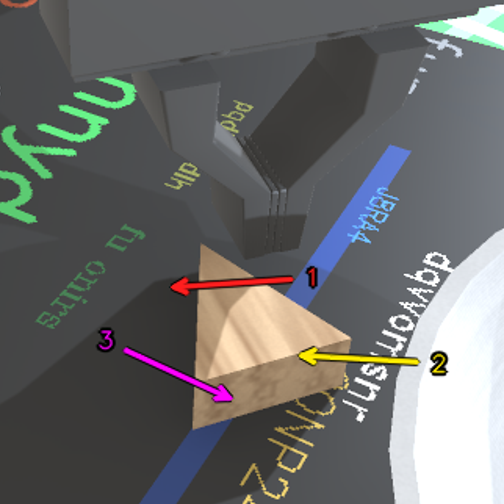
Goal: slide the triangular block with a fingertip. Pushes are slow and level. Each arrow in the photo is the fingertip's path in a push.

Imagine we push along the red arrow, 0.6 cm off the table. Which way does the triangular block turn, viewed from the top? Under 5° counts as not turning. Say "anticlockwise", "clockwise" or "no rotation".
anticlockwise
